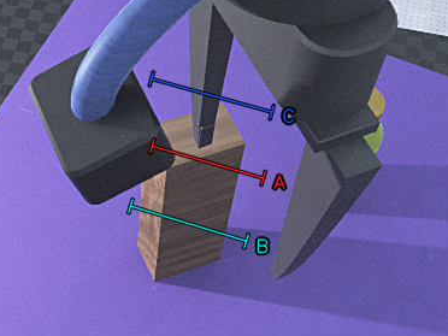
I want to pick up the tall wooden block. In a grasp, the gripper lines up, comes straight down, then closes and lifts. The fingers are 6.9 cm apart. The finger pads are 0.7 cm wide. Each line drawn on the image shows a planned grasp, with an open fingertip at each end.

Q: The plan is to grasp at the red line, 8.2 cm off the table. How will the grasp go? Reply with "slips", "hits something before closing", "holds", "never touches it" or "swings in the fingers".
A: slips
